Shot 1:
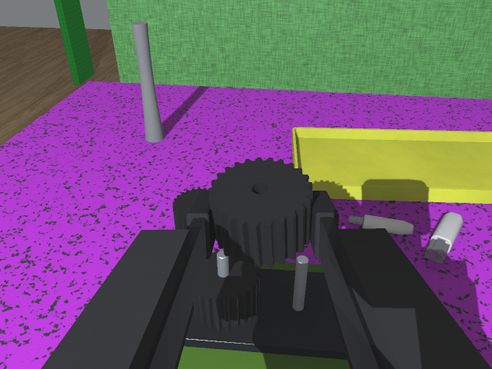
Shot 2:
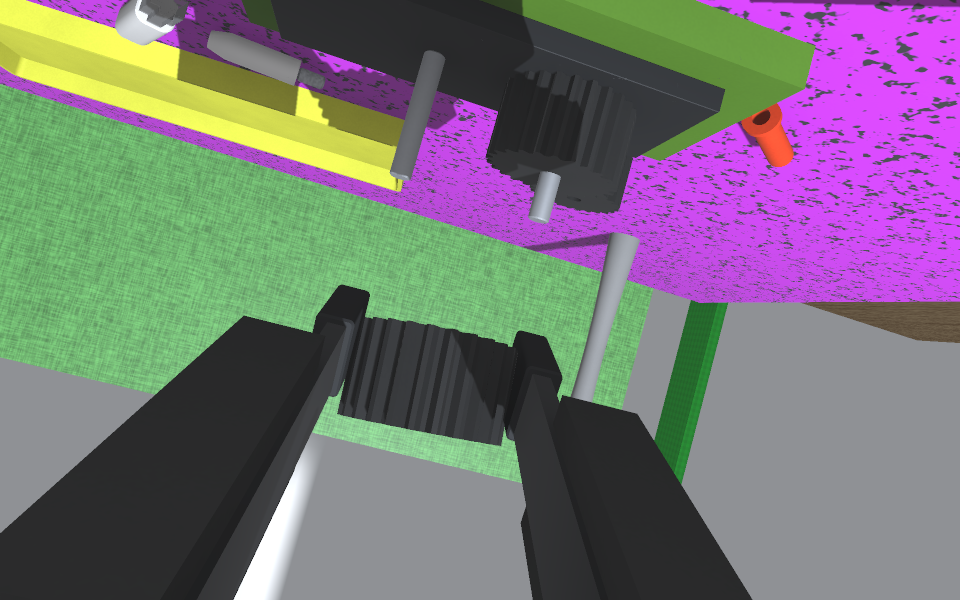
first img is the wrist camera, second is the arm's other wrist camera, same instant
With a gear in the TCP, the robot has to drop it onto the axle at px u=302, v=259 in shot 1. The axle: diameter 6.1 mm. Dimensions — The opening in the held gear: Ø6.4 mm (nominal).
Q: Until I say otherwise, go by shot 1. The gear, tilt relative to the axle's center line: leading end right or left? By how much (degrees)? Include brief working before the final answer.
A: Leading end at [263, 230]
20 mm back along its center line: [260, 192]
If it were straight, that would be at [264, 188]
The difference has a component of 3.0 px left
At about 2.68 px/mm, that's 3.0 / 2.68 = 1.1 mm
Its rear end leans asin(1.1 / 20) = 3° that way, so its leading end points right
So: Right, 3°
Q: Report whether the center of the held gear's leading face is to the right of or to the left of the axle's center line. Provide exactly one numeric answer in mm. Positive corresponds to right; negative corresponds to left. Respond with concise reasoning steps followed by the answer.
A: Leading end at [263, 230], axle at [302, 259]
Gap along the axis ≈ 39.2 mm
Pushed straight on, it lands at [261, 297]
Its miss has a component of 38.5 px left
Scale that way ≈ 2.1 px/mm
Offset = 38.5 / 2.1 = 18.3 mm
So: -18.3
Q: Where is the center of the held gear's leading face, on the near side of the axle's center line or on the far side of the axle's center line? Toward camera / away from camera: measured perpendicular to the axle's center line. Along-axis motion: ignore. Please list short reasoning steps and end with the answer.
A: Shot 1: leading end at [263, 230], axle at [302, 259]
Shot 2: leading end at [438, 336], axle at [399, 177]
Let g be the gap along the axis, d the offset away from shot 1's camera, and s the offset to the right in shot 1
s ≈ -18.3 mm
In shot 1 it looks 9.5 mm out along the axis: 0.73 g + 0.68 d + 0.04 s = 9.5
In shot 2 it looks 33.0 mm out along the axis: 0.98 g + 0.2 d - 0.01 s = 33.0
Solving: g = 38.9 mm, d = -26.8 mm
So: Near side
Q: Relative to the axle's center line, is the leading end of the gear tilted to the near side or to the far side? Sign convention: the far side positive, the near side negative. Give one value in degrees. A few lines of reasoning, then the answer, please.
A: If it were straight, the gear would be seen about 51° from end-on
It's seen about 44° from end-on
Its rear end leans 51 - 44 = 7° to the near side, so its leading end points to the far side
So: 7
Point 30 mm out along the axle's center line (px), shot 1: [307, 211]
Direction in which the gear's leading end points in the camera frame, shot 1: [0.07, 0.76, 0.64]
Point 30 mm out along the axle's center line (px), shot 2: [369, 282]
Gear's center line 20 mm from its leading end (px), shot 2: [421, 420]
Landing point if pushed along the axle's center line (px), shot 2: [482, 179]
